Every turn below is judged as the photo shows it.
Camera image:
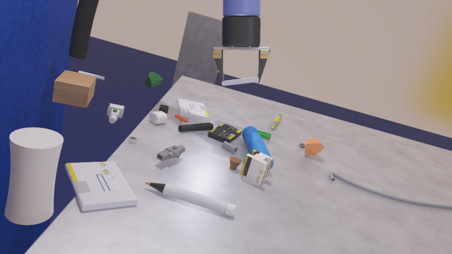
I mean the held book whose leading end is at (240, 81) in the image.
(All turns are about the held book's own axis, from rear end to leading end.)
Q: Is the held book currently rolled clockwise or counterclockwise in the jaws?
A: Counterclockwise

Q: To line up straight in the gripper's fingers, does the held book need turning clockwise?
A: Yes

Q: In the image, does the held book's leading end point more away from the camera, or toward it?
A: Toward
